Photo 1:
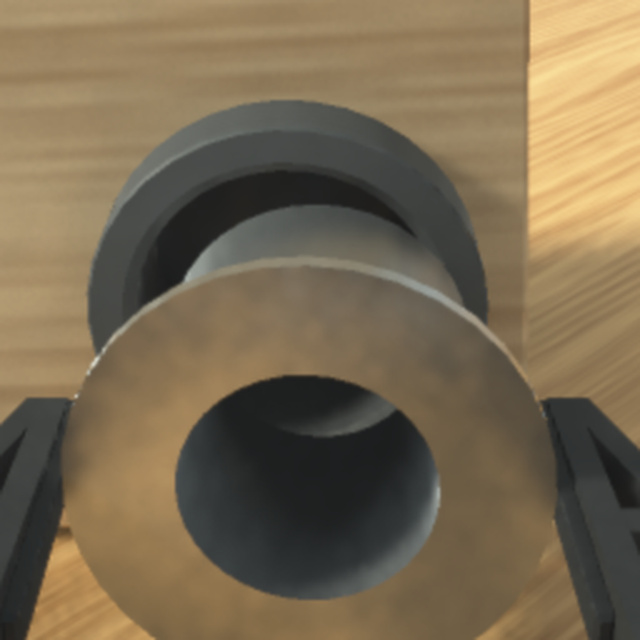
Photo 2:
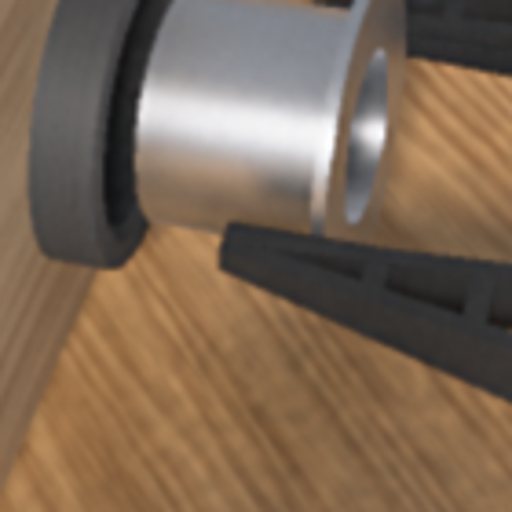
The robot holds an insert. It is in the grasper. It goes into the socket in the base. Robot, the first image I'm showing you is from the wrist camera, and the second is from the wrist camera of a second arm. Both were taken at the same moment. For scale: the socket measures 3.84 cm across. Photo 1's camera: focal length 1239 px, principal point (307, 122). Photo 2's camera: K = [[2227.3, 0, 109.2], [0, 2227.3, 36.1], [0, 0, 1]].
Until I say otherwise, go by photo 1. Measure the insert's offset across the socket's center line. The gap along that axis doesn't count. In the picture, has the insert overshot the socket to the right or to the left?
It has overshot to the right.

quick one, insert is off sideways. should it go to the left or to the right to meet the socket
to the left

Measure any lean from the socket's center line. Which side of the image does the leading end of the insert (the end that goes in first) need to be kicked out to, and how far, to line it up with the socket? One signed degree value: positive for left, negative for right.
2°

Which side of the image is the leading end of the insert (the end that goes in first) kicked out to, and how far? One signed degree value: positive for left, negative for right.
-2°

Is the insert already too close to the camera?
No
